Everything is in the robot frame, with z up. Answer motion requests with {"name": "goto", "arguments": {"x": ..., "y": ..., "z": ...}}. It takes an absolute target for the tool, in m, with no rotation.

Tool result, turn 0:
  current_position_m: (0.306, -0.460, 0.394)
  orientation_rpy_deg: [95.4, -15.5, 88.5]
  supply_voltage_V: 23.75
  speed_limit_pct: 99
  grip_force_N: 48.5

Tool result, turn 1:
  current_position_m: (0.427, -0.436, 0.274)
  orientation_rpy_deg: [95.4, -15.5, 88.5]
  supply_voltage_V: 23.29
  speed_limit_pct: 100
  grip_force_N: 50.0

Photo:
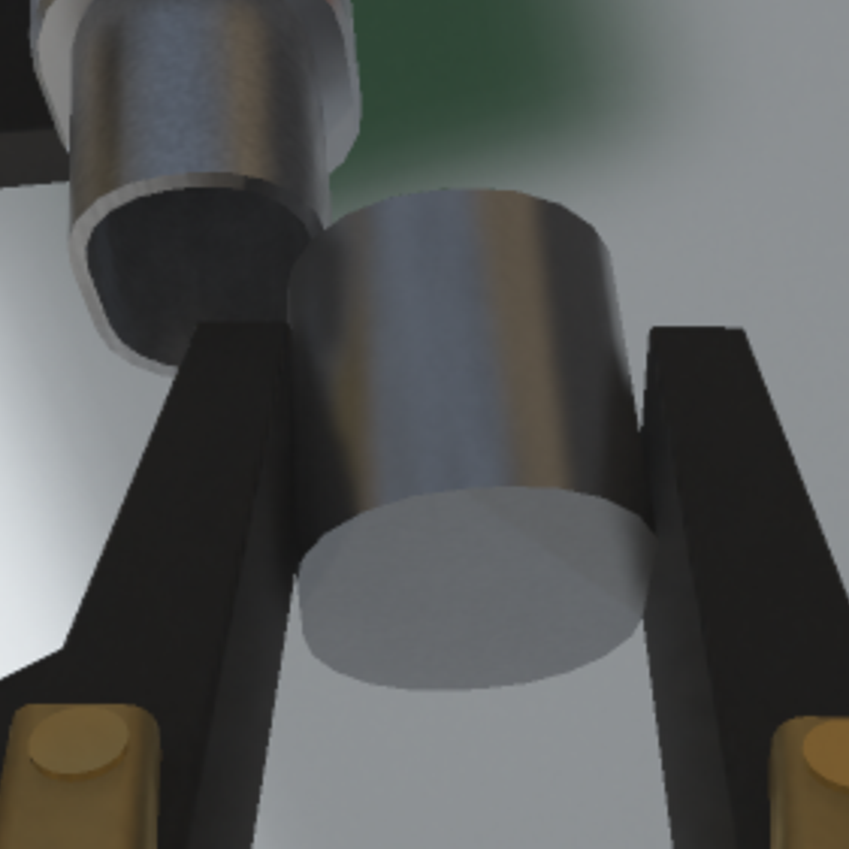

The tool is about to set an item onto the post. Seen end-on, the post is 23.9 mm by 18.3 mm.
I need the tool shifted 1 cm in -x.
{"name": "goto", "arguments": {"x": 0.417, "y": -0.436, "z": 0.274}}

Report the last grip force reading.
50.0 N

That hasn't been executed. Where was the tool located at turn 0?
(0.306, -0.460, 0.394)
